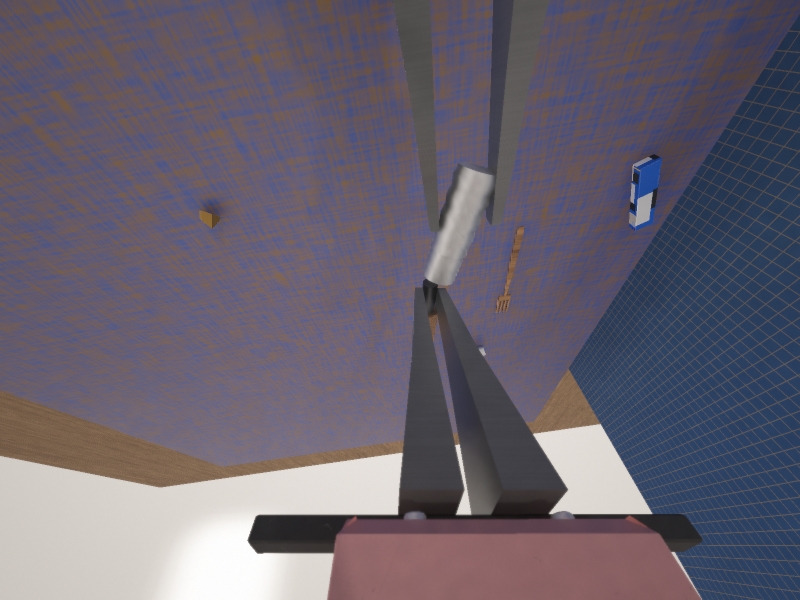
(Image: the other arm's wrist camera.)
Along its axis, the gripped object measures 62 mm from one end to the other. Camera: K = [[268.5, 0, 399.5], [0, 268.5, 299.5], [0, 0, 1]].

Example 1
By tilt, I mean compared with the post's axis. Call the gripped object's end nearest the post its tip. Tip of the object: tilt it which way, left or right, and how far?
11° to the right

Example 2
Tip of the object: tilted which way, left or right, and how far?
11° to the left

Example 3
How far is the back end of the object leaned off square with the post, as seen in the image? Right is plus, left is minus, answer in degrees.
11°

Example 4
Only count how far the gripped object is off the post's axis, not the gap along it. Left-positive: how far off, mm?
-4 mm

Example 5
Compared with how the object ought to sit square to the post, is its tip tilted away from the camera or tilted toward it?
Toward it

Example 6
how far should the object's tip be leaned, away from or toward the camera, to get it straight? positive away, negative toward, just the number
+6°
